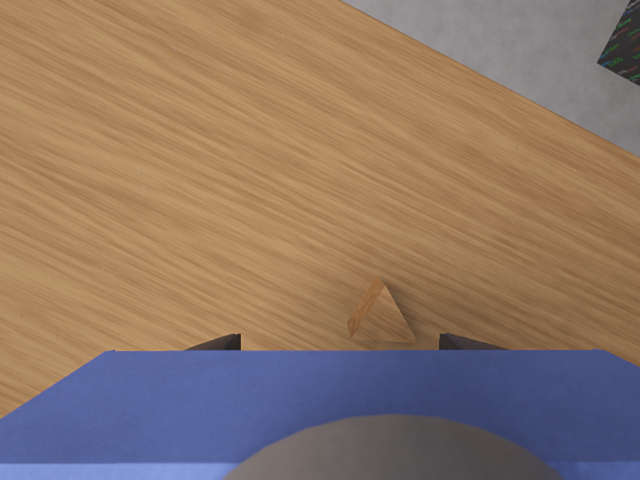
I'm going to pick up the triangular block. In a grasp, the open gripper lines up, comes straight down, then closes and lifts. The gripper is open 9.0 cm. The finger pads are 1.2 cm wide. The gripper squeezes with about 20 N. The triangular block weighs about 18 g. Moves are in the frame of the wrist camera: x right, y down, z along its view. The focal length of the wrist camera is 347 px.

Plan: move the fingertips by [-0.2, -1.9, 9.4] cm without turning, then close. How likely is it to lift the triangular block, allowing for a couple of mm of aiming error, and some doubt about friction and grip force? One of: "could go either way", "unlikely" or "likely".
unlikely

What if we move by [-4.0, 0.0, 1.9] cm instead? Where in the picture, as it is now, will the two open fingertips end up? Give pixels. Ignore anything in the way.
[171, 334] and [347, 334]

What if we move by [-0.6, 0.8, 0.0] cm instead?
[228, 364] and [425, 364]
